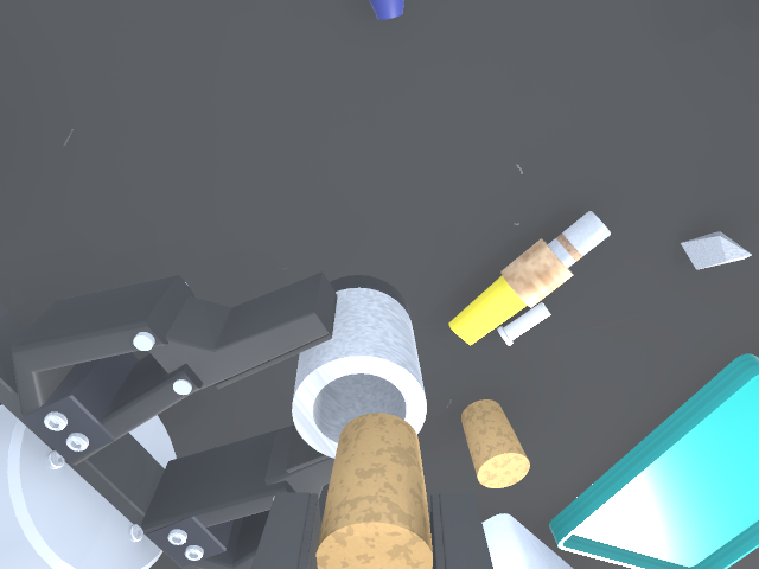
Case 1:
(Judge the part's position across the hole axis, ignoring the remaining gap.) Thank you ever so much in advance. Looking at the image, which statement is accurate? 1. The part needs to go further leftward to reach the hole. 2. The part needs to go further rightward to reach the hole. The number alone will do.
1
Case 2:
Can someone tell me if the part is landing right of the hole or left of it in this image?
It's landing right of it.
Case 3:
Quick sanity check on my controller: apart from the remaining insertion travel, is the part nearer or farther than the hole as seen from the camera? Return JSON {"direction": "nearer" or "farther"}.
{"direction": "farther"}
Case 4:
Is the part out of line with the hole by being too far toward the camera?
No
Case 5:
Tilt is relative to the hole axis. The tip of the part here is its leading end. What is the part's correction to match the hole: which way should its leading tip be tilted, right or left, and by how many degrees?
Left, 4.0 degrees
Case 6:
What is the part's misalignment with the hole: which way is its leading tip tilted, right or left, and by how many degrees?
Right, 4.0 degrees
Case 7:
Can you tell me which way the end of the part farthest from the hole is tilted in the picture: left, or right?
Left
